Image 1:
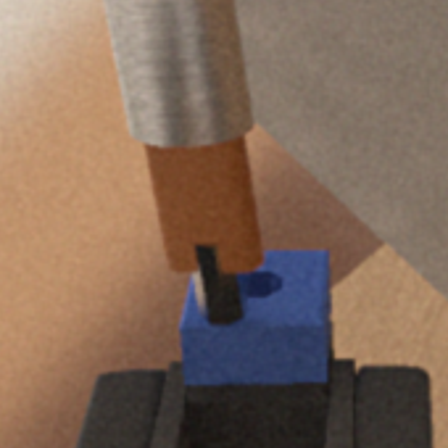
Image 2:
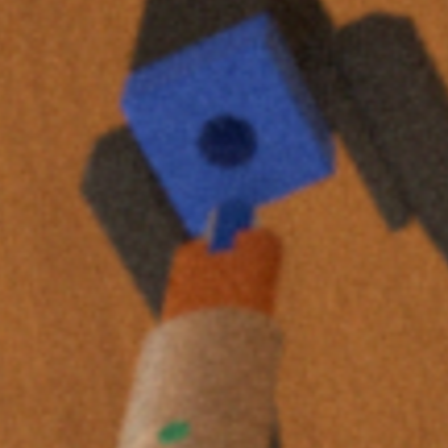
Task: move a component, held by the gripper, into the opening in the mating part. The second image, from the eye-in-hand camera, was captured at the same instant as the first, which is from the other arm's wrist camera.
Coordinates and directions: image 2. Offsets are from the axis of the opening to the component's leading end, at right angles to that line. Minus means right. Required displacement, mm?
1.4 mm
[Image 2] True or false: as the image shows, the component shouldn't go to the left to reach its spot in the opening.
False
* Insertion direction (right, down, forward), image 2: [0.02, -0.39, 0.92]
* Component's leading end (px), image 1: x=224, y=312
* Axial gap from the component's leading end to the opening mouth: 0.9 mm
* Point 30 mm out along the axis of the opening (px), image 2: x=206, y=317
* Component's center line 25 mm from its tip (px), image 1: x=180, y=64
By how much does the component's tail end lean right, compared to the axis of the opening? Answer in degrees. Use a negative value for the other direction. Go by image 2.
-2
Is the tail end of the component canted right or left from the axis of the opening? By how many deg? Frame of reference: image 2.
Left, 2°
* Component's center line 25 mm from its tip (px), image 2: x=203, y=393
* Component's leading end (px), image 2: x=235, y=219
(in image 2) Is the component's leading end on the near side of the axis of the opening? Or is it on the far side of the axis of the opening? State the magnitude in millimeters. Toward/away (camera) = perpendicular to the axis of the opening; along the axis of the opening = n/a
Far side, 6.5 mm
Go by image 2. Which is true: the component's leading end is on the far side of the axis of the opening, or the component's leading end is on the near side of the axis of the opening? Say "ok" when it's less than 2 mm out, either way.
Far side
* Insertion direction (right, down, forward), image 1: [0.04, 0.93, 0.36]
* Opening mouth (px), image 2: x=227, y=141
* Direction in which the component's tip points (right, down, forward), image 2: [0.07, -0.46, 0.89]
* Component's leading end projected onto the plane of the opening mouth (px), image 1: x=225, y=321
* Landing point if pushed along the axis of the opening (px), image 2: x=236, y=215
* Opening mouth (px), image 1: x=257, y=284
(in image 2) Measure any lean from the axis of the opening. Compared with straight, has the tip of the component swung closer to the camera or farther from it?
closer
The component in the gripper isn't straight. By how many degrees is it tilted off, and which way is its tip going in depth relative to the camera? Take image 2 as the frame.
5°, tip toward the camera
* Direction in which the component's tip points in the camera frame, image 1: [0.12, 0.91, 0.40]
